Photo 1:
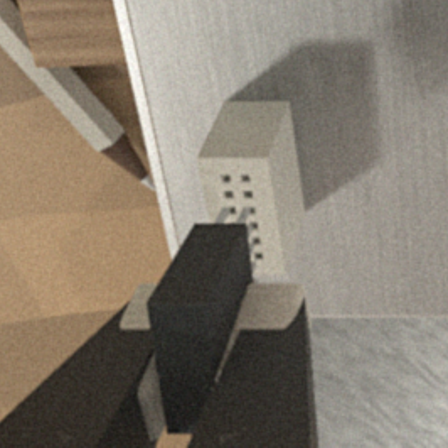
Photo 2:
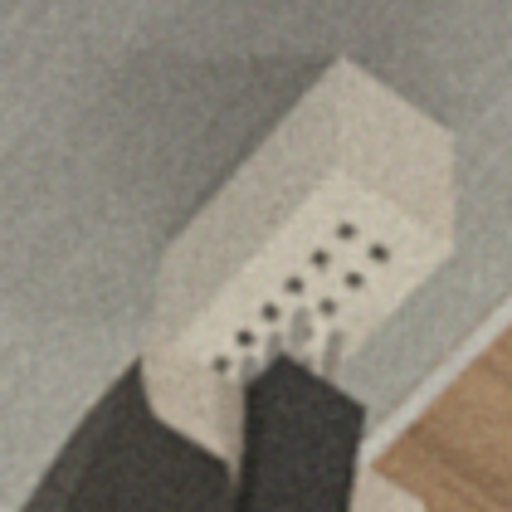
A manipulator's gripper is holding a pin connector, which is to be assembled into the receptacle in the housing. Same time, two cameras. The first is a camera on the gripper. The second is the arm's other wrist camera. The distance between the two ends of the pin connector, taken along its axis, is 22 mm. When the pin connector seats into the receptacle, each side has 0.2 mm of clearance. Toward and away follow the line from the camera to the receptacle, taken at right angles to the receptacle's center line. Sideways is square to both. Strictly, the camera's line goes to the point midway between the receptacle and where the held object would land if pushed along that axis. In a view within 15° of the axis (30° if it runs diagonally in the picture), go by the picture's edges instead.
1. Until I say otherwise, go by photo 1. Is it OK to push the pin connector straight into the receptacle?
Not yet. Tilt the pin connector's back end 3 degrees right and 8 degrees away from the camera, pivoting on its tip. Shift the pin connector 2 mm left and 2 mm away from the camera. Then slide it straight in.
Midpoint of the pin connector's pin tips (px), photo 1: (242, 254)
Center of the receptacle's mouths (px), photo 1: (242, 218)
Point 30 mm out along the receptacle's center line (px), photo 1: (172, 399)
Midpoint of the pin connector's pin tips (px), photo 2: (255, 381)
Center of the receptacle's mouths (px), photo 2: (298, 311)
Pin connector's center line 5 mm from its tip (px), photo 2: (243, 439)
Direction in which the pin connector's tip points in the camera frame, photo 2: [0.09, -0.67, 0.73]
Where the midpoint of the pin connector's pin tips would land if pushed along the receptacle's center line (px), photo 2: (261, 303)
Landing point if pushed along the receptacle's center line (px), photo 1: (257, 212)

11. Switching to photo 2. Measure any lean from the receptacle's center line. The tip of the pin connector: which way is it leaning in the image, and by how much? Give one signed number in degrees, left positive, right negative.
-5°
